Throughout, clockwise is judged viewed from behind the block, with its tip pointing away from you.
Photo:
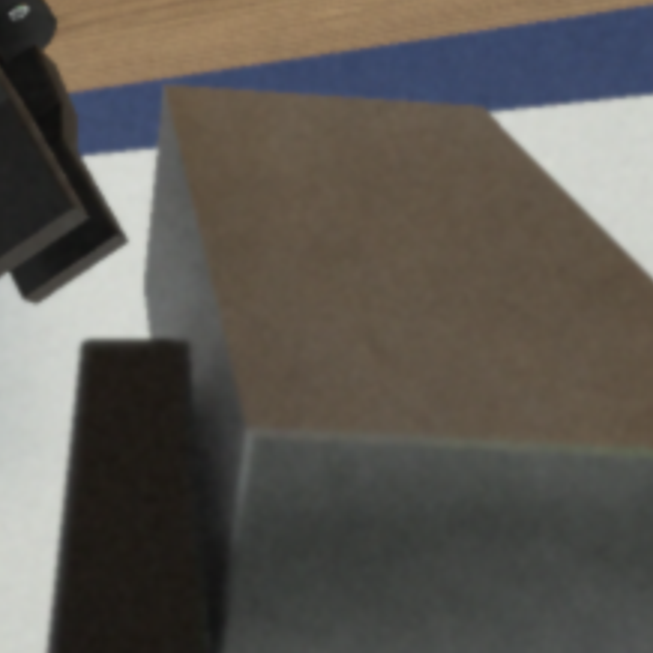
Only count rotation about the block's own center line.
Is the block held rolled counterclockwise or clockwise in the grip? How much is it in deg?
5.0° clockwise

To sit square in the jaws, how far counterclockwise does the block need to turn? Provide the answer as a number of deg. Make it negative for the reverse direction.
5.0
